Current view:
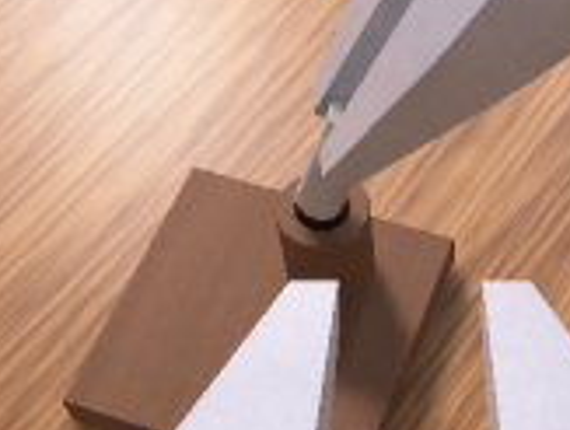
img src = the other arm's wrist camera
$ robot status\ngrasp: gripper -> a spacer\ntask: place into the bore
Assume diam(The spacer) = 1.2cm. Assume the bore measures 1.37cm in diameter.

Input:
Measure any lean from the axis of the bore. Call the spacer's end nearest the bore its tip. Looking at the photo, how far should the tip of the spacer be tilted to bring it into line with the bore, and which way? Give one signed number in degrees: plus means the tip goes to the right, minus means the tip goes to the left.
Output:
20°

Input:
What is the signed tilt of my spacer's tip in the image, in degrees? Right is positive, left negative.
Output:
-20°

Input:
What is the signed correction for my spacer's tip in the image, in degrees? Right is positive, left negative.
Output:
20°
